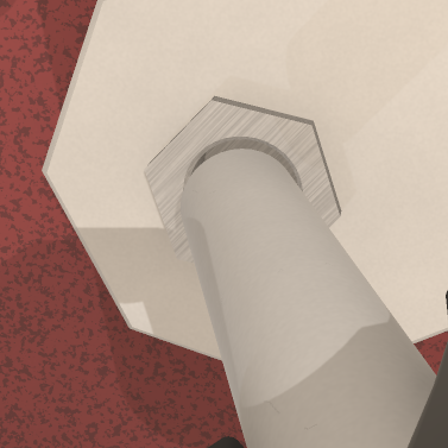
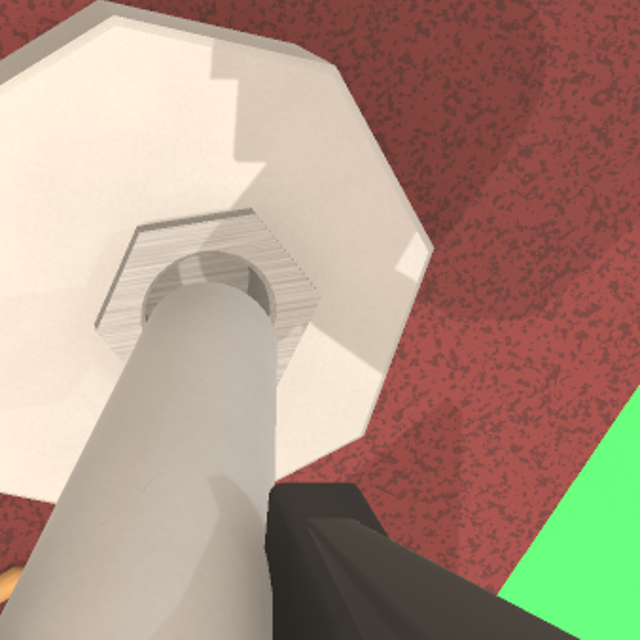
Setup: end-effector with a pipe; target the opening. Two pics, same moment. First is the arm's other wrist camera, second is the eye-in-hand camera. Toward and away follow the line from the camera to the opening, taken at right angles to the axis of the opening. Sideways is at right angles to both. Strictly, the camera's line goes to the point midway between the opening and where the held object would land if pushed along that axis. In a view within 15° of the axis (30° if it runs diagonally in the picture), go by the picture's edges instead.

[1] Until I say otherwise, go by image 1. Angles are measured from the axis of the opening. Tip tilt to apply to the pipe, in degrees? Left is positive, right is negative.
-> -15°
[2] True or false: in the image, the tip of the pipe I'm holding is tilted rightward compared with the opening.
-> False
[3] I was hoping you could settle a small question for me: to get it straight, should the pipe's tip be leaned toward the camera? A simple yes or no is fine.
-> Yes
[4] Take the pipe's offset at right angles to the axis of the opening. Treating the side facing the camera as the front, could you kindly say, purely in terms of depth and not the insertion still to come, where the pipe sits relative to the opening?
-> In front of it
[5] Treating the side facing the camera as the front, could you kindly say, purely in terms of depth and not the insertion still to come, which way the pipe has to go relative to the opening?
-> Toward the back
